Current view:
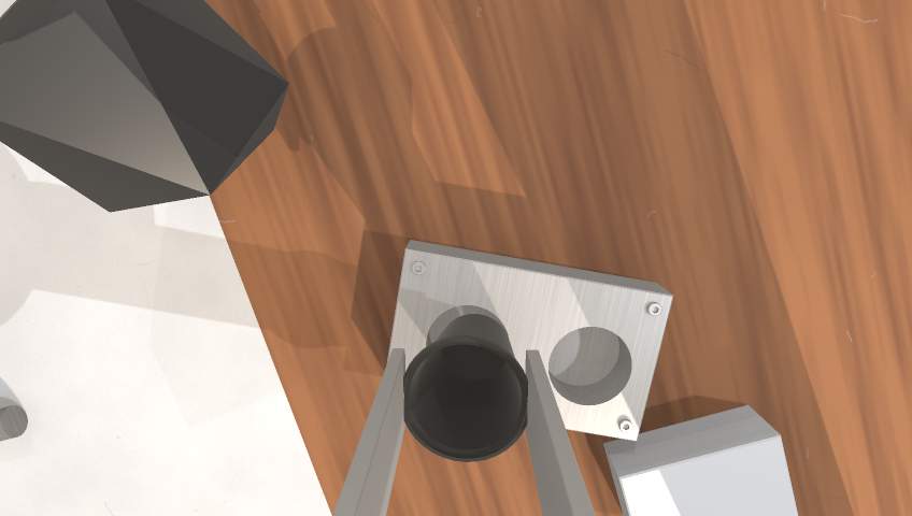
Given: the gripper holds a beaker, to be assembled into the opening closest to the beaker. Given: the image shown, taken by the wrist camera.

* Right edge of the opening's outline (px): [509, 344]

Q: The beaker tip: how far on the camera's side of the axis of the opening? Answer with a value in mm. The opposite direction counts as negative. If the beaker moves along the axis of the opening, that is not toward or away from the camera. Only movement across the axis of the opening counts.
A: -1

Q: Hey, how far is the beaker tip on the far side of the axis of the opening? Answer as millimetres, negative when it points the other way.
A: 1
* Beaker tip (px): [474, 348]
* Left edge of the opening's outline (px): [425, 346]
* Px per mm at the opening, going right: 3.0

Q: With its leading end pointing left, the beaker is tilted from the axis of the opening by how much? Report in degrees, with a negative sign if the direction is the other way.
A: -4
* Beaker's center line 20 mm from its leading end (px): [470, 370]

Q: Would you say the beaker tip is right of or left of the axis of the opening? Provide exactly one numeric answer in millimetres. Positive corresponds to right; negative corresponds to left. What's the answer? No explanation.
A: 2

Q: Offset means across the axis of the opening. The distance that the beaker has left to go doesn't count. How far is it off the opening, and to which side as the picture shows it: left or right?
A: 2 mm to the right
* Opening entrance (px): [467, 345]
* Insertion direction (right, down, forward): [0.02, -0.19, 0.98]
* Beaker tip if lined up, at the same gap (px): [467, 346]
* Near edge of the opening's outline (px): [466, 305]
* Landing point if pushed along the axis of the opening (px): [474, 347]
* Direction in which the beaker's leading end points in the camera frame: [0.09, -0.18, 0.98]
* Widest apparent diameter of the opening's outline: 84 px
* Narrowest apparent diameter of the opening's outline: 79 px
